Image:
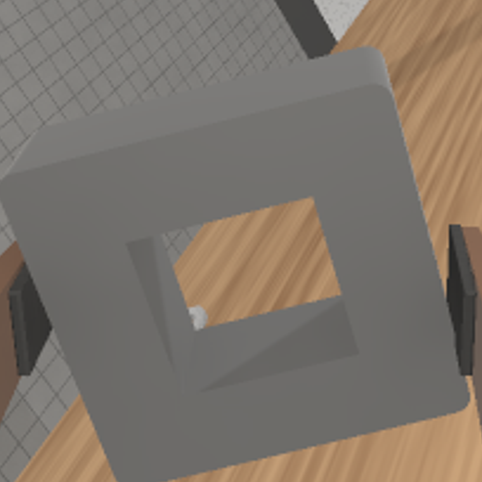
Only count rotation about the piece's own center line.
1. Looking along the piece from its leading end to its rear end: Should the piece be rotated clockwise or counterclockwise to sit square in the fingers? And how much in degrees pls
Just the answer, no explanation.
14° counterclockwise

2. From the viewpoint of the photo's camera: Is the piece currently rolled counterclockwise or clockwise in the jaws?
Counterclockwise

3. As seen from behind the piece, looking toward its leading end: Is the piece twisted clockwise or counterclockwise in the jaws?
Counterclockwise
